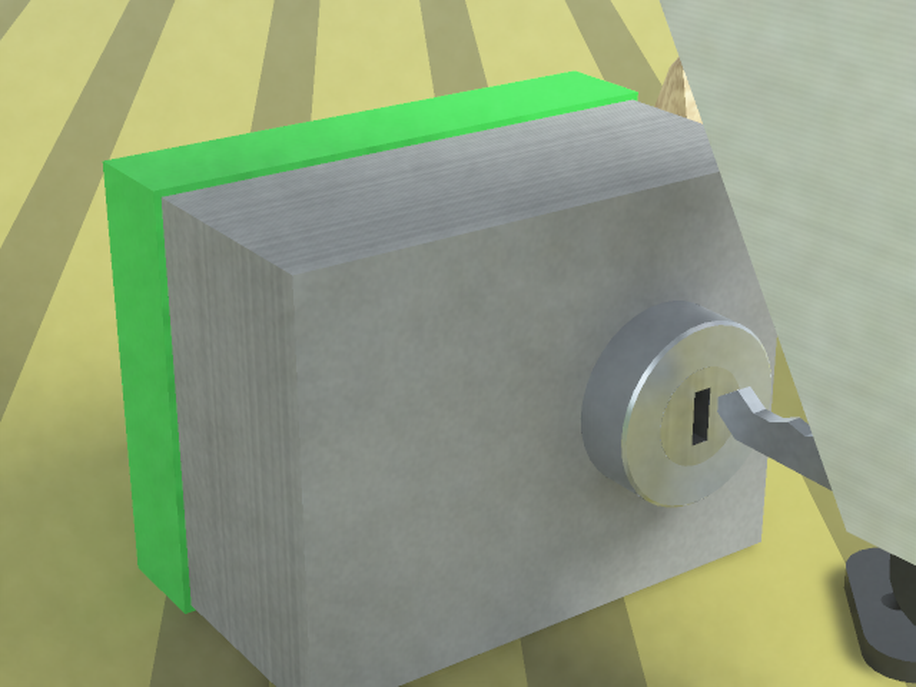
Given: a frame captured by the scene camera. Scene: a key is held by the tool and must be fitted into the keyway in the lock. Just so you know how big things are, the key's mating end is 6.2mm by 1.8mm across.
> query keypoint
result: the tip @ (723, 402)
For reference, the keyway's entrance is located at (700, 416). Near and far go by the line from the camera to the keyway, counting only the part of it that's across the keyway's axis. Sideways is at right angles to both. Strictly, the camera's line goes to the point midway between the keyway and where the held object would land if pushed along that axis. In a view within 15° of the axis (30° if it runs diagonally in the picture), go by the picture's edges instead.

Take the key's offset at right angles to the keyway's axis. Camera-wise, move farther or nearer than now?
Farther
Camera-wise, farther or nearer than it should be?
Nearer
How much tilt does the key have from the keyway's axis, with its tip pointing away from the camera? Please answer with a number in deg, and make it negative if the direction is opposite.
0
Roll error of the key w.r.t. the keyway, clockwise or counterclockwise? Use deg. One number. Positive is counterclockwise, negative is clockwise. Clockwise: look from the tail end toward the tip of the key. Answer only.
+1
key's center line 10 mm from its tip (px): (788, 435)
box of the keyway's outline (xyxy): [691, 387, 710, 445]
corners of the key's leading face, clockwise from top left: (718, 396), (730, 392), (729, 407), (717, 411)
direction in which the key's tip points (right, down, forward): [-0.57, -0.33, 0.75]
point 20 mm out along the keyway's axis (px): (829, 484)
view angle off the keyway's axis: 49°
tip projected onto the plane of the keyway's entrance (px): (696, 388)
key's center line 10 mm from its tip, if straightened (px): (788, 435)
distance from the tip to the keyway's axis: 3.9 mm
